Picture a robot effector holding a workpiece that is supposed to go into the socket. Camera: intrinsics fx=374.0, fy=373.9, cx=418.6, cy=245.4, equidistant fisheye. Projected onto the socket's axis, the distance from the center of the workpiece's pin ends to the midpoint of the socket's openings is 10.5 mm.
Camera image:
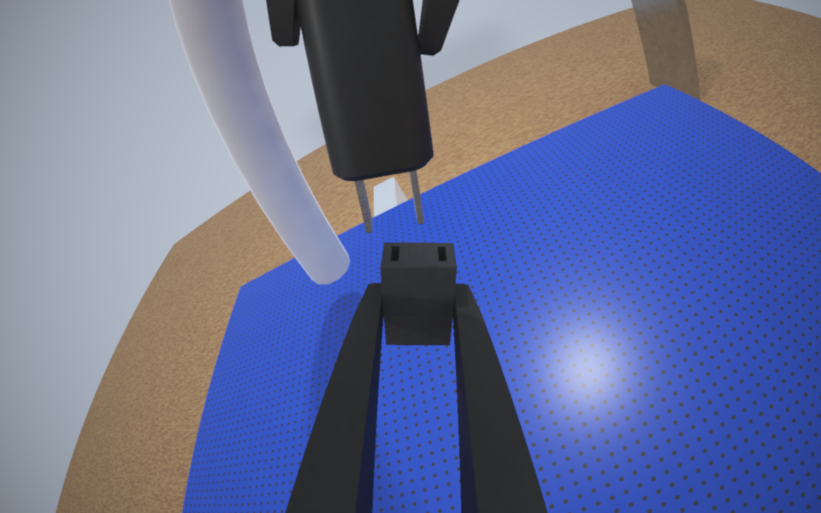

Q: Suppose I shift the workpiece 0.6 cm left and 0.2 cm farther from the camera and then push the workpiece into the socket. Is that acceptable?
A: No. That move goes the wrong way. Swing the workpiece's rear end 8° right, pivoting on its leading end. Turn it 7° clockwise, as seen from its rear end. Shift the workpiece 0.6 cm right and 0.2 cm farther from the camera. Then slide it straight in.

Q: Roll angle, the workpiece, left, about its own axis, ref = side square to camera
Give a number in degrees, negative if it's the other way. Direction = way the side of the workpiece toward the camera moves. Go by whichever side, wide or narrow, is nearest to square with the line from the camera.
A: 2

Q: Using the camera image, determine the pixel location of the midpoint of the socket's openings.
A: [418, 253]

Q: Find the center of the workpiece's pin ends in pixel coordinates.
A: [394, 223]

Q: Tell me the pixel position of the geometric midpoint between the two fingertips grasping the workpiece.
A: [356, 47]

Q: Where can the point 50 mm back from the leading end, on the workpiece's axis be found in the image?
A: [357, 15]

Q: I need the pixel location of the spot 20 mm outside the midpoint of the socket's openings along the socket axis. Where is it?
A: [419, 185]

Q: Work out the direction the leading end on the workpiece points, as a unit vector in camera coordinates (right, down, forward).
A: [0.13, 0.83, 0.54]

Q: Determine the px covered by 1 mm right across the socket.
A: 3.7

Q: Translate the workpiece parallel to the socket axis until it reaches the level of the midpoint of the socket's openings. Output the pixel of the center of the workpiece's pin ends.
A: [395, 257]

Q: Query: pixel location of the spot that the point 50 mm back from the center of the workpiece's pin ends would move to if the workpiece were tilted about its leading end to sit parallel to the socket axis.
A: [390, 11]
